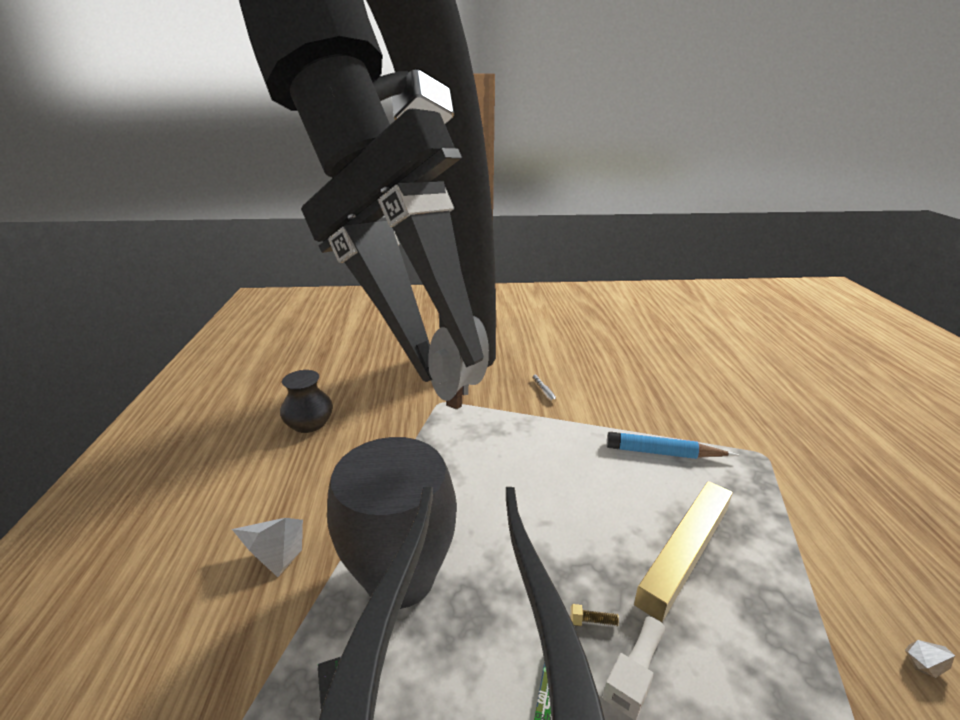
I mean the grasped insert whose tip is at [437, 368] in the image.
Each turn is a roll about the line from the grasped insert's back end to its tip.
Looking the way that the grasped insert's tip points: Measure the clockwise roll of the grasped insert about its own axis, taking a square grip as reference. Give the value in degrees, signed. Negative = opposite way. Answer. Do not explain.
-31
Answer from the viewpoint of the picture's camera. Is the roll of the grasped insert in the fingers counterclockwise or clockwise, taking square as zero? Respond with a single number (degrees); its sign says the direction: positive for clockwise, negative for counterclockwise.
31
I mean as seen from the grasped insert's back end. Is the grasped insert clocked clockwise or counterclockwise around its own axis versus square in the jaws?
counterclockwise
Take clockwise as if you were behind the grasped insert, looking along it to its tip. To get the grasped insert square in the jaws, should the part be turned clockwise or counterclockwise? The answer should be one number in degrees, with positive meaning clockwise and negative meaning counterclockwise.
31
